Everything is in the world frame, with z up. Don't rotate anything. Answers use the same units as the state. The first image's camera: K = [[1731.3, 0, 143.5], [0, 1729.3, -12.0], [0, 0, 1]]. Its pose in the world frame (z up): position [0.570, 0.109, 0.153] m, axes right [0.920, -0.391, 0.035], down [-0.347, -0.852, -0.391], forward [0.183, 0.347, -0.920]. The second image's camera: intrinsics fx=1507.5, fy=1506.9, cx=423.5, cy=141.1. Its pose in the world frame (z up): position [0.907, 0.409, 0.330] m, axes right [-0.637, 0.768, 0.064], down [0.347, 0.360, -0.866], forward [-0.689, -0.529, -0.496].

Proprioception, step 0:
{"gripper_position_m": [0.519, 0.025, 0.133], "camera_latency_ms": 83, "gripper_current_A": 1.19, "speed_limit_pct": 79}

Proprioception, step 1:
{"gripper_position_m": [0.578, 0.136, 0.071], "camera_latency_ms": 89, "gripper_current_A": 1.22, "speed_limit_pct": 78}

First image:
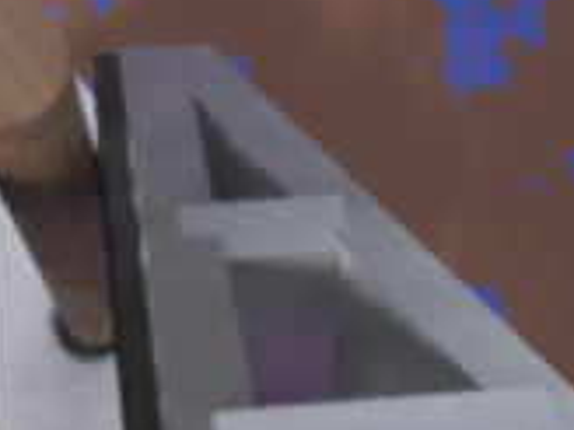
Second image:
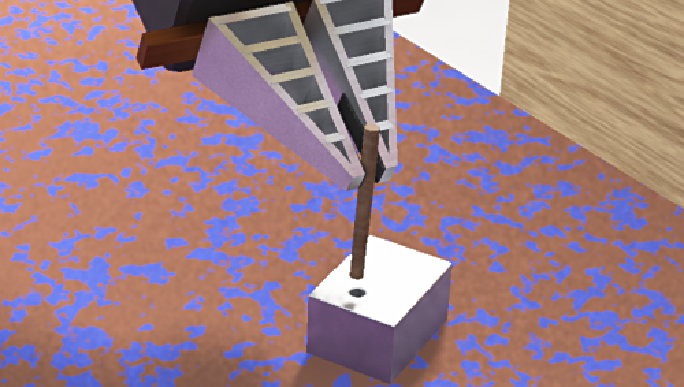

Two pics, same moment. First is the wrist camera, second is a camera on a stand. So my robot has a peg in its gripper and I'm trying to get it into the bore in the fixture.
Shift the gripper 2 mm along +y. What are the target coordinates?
[0.578, 0.138, 0.071]

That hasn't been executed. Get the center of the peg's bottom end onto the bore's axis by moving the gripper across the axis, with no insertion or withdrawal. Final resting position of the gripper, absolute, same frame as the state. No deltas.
[0.578, 0.137, 0.071]

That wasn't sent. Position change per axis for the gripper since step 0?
[0.059, 0.111, -0.062]
